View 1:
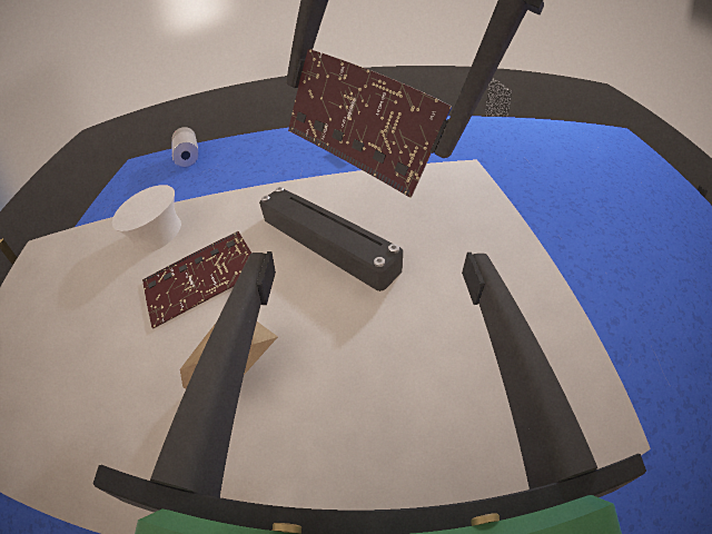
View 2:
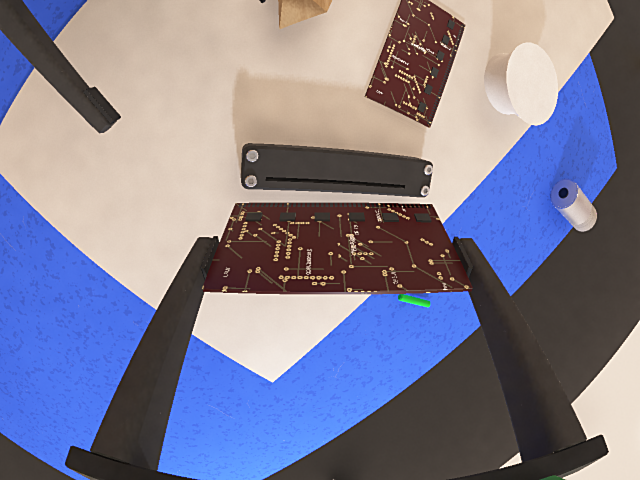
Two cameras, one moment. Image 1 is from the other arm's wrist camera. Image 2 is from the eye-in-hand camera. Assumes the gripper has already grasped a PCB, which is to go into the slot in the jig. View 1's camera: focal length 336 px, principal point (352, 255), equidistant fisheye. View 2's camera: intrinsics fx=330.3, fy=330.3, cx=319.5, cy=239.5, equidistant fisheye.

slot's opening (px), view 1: (331, 218)
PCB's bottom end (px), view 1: (344, 160)
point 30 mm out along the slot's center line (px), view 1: (325, 182)
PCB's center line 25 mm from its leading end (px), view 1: (357, 120)
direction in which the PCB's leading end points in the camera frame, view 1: [-0.28, 0.73, 0.63]
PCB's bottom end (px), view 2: (335, 203)
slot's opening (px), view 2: (340, 182)
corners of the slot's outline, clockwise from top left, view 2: (268, 177), (403, 185), (402, 188), (268, 180)
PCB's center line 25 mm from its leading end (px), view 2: (337, 237)
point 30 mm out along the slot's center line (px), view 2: (357, 193)
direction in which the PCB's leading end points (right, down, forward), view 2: [0.01, -0.60, 0.80]
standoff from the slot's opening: 52.2 mm
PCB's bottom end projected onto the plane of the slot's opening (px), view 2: (309, 180)
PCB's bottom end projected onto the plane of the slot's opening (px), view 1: (351, 228)
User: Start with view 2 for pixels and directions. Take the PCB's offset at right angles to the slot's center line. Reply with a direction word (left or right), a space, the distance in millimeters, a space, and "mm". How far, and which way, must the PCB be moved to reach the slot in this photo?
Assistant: right 19.0 mm
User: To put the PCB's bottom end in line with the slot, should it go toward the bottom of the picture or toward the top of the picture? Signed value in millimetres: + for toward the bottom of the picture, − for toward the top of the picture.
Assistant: +1.8
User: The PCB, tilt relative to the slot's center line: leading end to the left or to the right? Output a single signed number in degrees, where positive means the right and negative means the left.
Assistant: +14
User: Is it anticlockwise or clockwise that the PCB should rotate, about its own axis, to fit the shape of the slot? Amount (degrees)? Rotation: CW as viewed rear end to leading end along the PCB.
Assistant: 8° clockwise
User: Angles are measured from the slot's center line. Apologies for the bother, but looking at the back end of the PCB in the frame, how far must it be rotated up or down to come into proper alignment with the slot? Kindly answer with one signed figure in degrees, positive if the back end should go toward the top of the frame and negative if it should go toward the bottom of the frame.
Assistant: +15°
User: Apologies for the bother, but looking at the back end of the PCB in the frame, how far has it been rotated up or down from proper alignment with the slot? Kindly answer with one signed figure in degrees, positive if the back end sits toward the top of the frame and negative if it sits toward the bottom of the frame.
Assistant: -15°
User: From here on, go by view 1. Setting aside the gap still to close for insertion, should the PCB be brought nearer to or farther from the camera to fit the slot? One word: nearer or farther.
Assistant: farther
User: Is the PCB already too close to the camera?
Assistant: Yes
